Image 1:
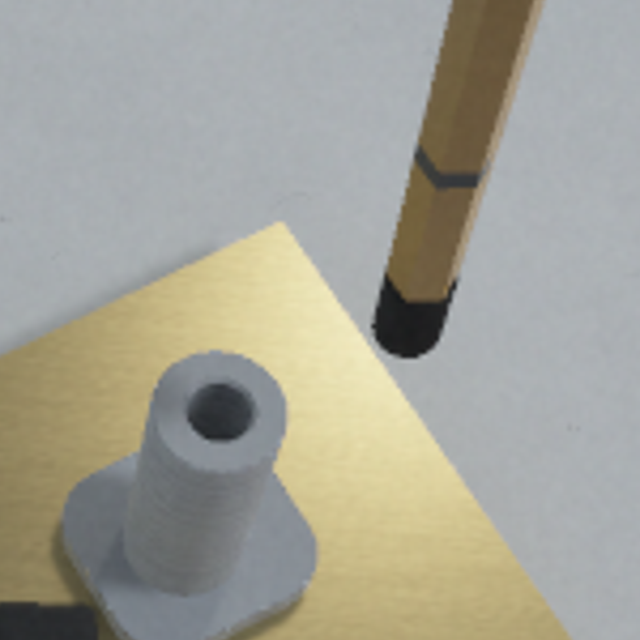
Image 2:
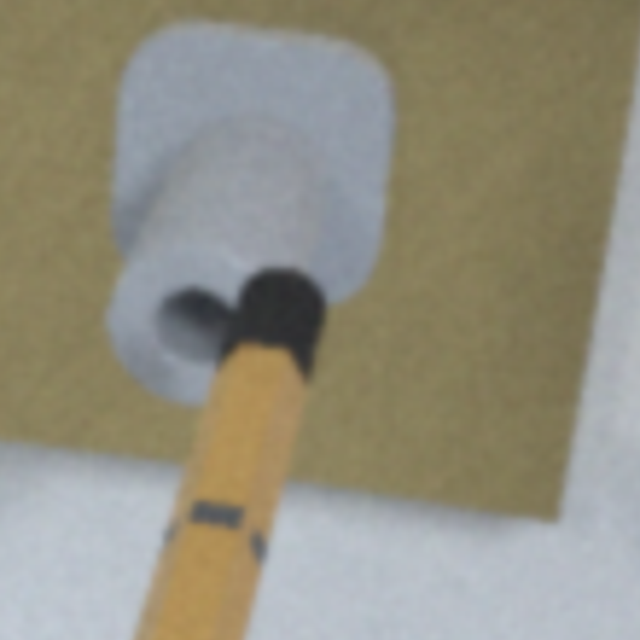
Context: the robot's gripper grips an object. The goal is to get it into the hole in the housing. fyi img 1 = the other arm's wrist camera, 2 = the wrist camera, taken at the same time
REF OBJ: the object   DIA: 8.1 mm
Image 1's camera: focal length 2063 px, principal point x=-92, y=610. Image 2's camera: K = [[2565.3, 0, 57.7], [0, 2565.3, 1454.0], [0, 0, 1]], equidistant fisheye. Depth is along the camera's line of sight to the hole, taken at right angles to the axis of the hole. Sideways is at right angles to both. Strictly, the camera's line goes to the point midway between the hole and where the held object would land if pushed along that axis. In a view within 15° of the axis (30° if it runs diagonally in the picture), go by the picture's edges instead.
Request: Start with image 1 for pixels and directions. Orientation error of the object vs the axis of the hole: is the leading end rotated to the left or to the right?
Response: Right
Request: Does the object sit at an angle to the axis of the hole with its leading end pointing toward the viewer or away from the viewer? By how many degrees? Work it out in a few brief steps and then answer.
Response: Leading end at x=405, y=331
50 mm back along its center line: x=470, y=99
If it were straight, that would be at x=516, y=76
The difference has a component of 33.6 px toward the viewer
At about 8.68 px/mm, that's 33.6 / 8.68 = 3.9 mm
Its back end leans asin(3.9 / 50) = 4° that way, so its leading end points away from the viewer
So: Away, 4°
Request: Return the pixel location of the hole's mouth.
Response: x=219, y=410
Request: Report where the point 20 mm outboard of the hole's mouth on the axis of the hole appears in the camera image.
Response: x=240, y=335
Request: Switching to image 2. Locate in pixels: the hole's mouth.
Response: x=195, y=329
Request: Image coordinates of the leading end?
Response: x=283, y=299
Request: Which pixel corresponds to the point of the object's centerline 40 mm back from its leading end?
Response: x=215, y=544
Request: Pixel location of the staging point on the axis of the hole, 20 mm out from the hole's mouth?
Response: x=163, y=412
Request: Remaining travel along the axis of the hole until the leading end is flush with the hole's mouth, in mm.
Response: 24.6 mm
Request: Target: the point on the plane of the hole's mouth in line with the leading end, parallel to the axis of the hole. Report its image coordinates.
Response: x=314, y=204
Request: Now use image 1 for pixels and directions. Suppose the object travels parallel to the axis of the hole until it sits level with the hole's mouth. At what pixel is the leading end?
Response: x=365, y=423
